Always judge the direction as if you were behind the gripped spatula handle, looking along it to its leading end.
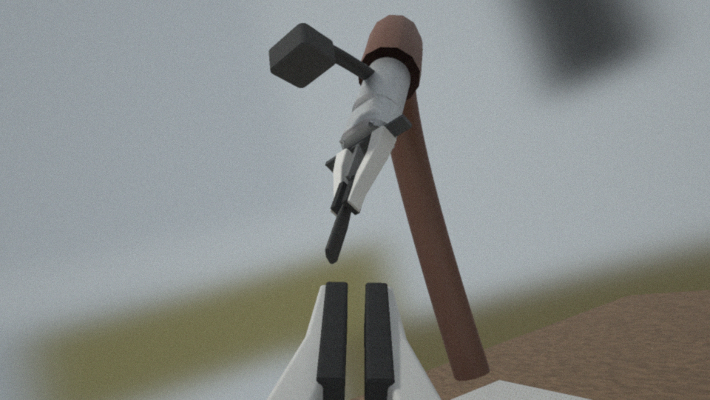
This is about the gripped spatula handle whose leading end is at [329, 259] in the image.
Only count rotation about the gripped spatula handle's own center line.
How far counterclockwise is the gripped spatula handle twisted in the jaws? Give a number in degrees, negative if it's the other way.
22
